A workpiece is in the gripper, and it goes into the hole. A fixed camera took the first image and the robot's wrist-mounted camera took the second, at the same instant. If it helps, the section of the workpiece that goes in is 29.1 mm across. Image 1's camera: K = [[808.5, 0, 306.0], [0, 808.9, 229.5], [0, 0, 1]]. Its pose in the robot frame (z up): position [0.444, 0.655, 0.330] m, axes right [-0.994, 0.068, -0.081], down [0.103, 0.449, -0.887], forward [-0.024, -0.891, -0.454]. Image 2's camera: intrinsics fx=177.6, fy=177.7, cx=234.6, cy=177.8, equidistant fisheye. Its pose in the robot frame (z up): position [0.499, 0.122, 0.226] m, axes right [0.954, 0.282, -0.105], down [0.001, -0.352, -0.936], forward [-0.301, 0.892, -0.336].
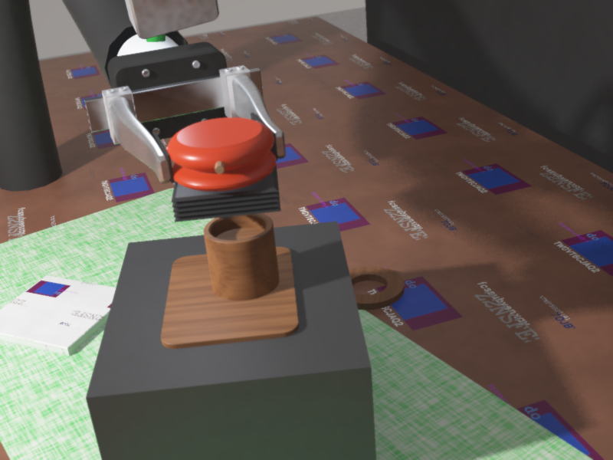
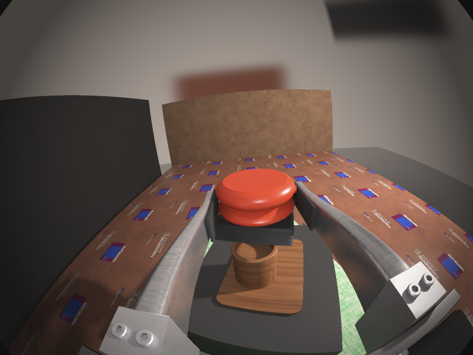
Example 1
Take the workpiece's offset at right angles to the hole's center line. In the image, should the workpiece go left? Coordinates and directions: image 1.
No
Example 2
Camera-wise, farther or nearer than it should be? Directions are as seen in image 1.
Nearer
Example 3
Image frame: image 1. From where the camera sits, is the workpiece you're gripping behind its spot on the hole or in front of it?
In front
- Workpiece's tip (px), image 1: (230, 213)
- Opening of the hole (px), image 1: (238, 226)
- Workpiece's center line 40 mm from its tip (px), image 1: (221, 147)
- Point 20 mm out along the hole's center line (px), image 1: (234, 194)
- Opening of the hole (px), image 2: (254, 245)
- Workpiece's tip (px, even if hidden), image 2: (257, 233)
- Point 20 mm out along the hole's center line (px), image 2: (252, 226)
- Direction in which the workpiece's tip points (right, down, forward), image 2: [0.11, 0.94, 0.34]
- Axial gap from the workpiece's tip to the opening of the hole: 11 mm
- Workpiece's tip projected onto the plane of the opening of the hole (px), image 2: (258, 242)
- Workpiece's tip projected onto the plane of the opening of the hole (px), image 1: (232, 229)
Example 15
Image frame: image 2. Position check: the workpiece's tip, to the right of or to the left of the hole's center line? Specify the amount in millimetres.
Right, 4 mm
